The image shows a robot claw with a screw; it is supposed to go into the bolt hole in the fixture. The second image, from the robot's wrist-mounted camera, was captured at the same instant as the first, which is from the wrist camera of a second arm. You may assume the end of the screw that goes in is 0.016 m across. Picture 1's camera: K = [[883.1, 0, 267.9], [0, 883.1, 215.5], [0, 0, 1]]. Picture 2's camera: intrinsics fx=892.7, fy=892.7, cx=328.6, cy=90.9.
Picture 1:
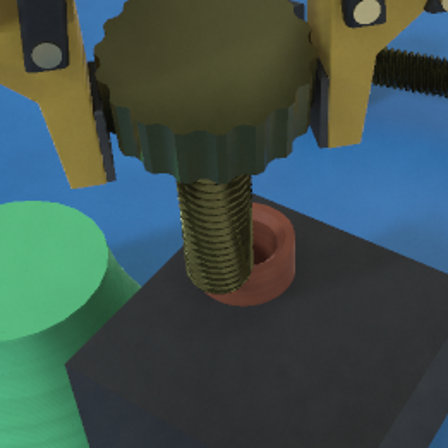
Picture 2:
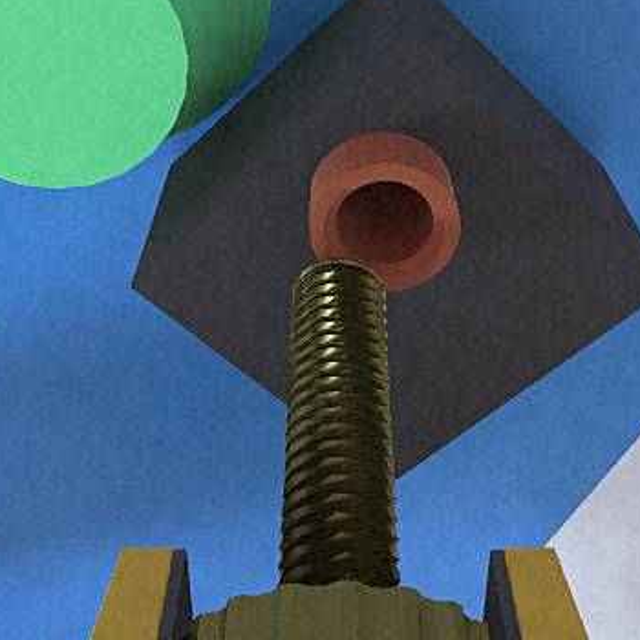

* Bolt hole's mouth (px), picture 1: (243, 236)
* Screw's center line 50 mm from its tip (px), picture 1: (210, 128)
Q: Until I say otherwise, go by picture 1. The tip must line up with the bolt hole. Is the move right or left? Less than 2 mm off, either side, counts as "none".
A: Right
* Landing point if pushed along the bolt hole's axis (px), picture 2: (338, 281)
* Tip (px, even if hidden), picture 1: (219, 267)
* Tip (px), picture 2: (338, 286)
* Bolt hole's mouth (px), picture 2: (384, 230)
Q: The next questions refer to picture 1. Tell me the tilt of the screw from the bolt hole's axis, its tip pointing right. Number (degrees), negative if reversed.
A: -1
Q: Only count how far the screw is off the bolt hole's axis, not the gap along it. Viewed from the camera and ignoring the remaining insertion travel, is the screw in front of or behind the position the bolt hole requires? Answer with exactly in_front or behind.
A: in_front
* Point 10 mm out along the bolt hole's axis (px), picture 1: (241, 207)
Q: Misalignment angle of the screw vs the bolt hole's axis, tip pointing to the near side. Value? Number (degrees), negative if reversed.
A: -12
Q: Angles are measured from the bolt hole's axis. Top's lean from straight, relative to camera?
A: 12° toward the camera.
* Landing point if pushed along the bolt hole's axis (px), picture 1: (220, 272)
